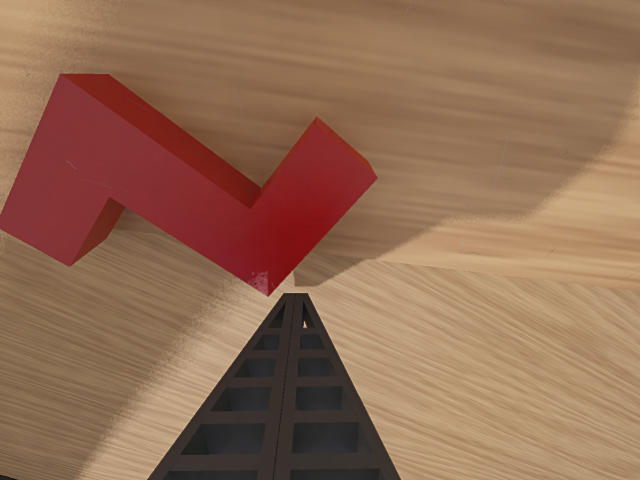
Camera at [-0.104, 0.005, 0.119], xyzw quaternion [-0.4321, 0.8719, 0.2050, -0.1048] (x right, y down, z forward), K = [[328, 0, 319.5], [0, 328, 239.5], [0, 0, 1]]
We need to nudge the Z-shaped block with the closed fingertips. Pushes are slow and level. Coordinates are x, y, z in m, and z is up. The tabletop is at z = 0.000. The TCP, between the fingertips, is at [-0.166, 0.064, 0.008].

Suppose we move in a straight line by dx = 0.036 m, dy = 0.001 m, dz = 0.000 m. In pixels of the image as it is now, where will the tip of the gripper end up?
[233, 243]

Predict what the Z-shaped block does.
It slides along with almost no turn.

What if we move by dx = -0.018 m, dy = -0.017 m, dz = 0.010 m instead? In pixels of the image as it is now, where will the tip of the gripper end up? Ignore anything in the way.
[357, 326]
